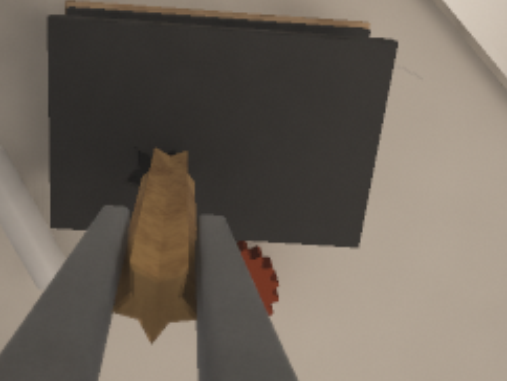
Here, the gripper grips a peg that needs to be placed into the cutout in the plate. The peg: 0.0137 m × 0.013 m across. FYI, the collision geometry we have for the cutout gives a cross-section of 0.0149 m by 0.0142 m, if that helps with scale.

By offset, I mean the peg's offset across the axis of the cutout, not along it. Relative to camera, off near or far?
Near

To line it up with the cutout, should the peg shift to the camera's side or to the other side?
the other side

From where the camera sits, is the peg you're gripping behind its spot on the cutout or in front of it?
In front

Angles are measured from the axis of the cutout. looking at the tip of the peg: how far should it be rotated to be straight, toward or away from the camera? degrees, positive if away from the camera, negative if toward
-3.6°

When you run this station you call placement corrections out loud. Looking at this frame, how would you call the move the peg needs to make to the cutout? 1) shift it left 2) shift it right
1

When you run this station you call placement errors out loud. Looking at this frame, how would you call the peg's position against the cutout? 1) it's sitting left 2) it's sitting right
2
